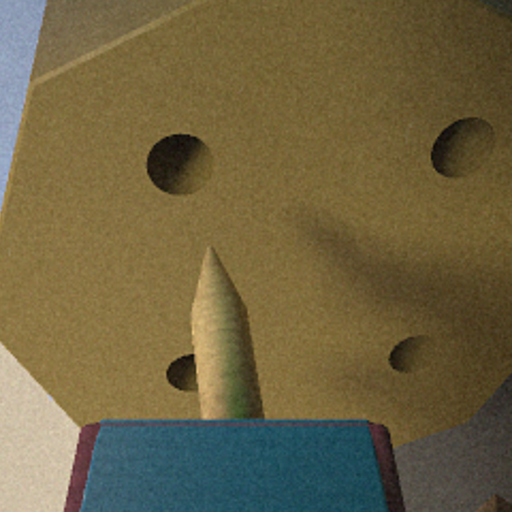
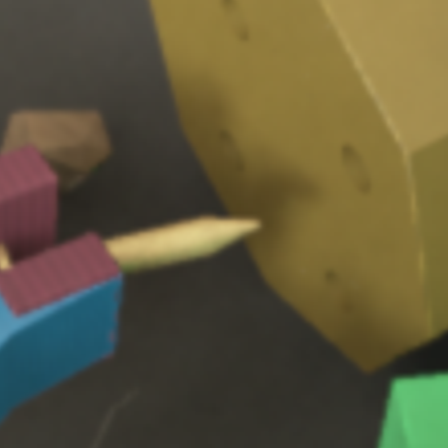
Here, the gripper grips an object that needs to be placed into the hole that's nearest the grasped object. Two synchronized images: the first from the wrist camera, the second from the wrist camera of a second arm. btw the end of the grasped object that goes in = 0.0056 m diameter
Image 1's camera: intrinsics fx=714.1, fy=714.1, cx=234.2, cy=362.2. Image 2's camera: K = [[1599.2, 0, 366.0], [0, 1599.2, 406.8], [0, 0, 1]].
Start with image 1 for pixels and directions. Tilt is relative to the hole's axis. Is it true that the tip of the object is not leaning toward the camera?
No
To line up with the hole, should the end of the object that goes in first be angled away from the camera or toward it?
away
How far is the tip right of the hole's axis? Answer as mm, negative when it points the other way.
+1.9
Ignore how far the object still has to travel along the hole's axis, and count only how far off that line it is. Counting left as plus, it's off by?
-1.9 mm
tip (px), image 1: [210, 248]
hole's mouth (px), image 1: [180, 165]
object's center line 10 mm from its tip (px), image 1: [220, 327]
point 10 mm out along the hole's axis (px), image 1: [186, 209]
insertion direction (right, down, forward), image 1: [-0.12, -0.69, 0.71]
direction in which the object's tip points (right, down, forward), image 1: [-0.12, -0.85, 0.51]
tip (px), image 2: [259, 223]
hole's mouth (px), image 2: [355, 168]
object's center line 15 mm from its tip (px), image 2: [165, 246]
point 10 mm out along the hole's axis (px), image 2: [302, 195]
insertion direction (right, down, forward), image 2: [0.82, -0.46, 0.33]
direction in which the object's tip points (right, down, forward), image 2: [0.94, -0.25, 0.23]
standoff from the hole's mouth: 17.9 mm
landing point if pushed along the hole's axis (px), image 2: [354, 176]
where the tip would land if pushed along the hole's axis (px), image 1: [196, 164]
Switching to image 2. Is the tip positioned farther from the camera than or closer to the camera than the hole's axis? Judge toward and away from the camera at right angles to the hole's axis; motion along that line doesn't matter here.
farther
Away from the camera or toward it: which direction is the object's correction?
Toward the camera.
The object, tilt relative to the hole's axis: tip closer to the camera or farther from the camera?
closer
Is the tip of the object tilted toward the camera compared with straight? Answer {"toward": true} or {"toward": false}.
{"toward": true}
